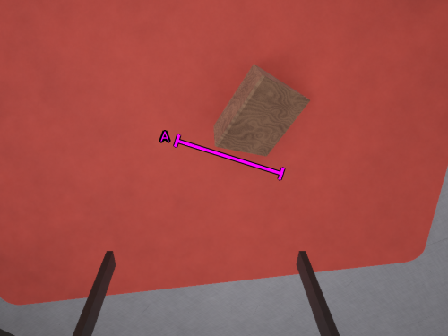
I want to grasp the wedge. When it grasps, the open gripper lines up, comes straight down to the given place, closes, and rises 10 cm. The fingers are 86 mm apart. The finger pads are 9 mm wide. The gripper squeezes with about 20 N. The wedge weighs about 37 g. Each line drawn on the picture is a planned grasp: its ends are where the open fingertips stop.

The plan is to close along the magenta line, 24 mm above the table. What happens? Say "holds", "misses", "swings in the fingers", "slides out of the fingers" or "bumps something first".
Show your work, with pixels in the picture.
Open fingertips: (177, 140) and (281, 173)
Way in: clear.
Between the pads: nothing. They close 3 mm to the side of it.
Answer: misses
